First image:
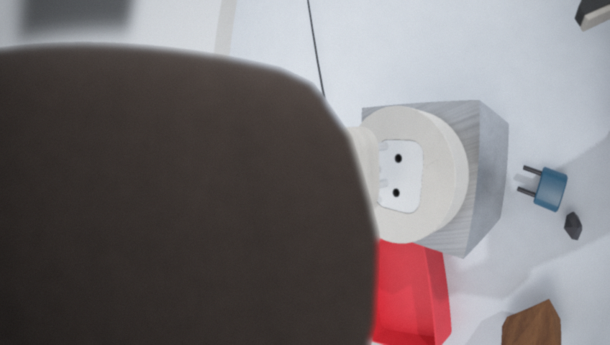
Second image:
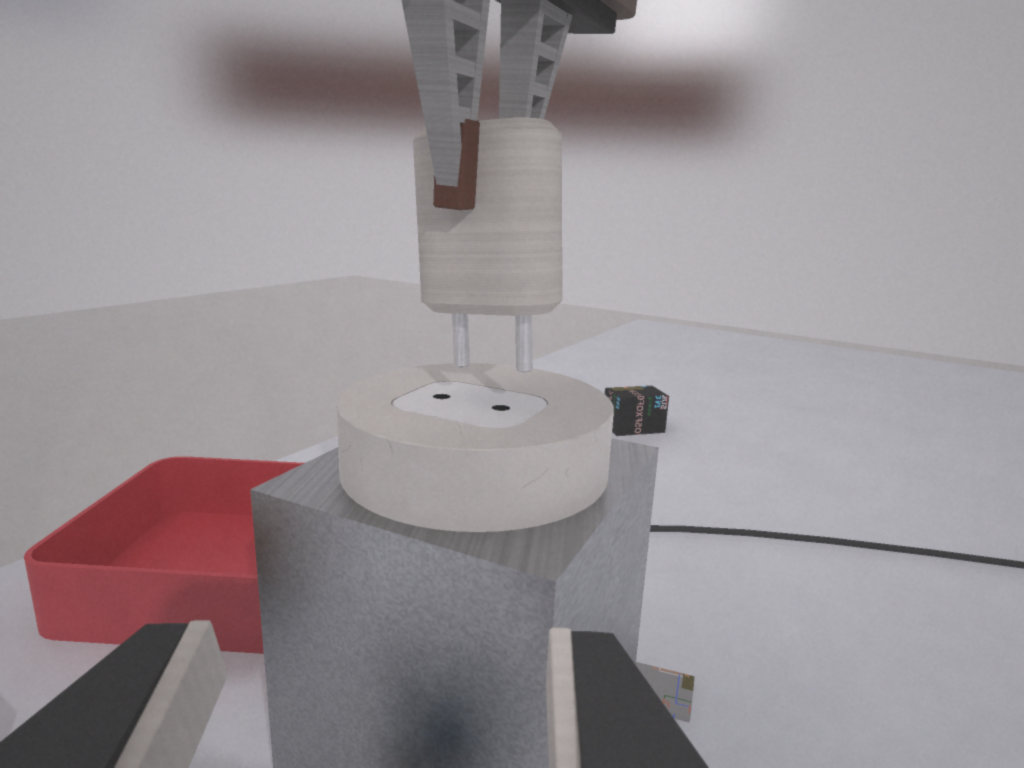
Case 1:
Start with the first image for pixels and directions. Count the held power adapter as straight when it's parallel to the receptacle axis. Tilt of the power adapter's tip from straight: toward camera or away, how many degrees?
Toward, 2.3°

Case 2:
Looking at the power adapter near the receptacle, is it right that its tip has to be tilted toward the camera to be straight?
No

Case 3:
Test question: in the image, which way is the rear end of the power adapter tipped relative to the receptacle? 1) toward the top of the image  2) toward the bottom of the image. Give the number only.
2

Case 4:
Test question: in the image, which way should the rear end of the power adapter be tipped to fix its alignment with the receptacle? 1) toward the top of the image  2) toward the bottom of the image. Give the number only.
1

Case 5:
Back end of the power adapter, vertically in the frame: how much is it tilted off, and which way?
4.1°, down

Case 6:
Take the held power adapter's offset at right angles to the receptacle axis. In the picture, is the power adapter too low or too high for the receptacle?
It's too high in the picture.

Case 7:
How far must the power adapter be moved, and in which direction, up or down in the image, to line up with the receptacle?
6.4 mm down
